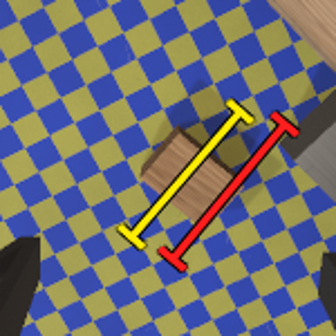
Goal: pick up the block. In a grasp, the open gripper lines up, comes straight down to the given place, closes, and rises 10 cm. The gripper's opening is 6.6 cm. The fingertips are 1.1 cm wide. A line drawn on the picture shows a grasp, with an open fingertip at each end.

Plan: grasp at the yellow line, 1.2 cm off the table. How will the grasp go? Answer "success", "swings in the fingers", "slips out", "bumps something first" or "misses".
success
